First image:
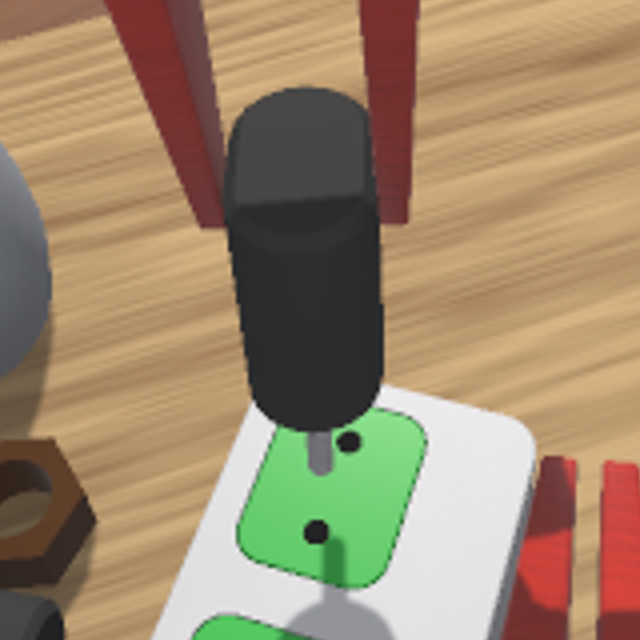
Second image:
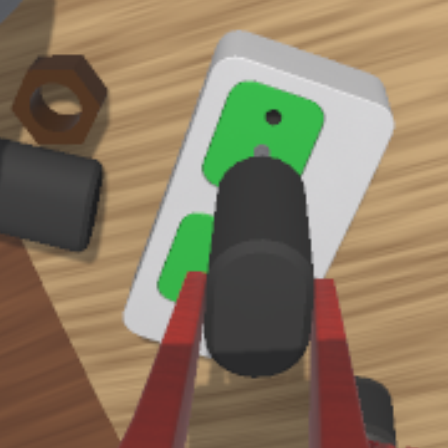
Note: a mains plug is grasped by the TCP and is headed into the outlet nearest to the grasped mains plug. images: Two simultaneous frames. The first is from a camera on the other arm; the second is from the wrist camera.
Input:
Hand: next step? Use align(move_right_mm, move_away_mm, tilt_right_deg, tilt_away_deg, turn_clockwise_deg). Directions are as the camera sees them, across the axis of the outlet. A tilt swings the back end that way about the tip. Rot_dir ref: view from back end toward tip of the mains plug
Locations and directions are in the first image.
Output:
align(-0.2, -0.2, -2, -4, 17)
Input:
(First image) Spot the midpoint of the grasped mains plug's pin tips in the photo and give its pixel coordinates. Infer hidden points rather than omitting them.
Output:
(323, 418)
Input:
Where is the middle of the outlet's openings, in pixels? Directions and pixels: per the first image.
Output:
(333, 486)
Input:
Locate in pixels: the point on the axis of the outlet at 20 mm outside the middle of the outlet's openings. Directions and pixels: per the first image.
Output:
(324, 433)
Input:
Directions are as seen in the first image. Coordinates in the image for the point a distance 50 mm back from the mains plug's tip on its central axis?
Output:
(306, 228)
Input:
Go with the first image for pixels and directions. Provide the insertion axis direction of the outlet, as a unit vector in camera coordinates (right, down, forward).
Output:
[0.06, 0.66, 0.75]
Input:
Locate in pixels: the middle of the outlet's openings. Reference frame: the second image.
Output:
(262, 145)
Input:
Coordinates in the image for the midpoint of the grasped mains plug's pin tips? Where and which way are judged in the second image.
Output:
(260, 184)
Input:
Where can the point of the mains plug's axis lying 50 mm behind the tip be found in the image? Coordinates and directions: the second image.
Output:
(259, 278)
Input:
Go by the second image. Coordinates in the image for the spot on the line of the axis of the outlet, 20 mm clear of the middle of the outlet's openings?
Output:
(260, 177)
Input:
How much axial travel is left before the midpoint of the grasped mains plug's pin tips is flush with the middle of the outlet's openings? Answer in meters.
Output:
0.0246 m
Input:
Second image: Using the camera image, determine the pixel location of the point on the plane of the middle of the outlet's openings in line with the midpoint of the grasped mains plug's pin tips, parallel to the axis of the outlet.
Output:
(262, 144)
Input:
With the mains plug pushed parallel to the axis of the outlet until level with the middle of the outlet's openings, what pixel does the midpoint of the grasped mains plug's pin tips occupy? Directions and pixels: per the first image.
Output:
(334, 484)
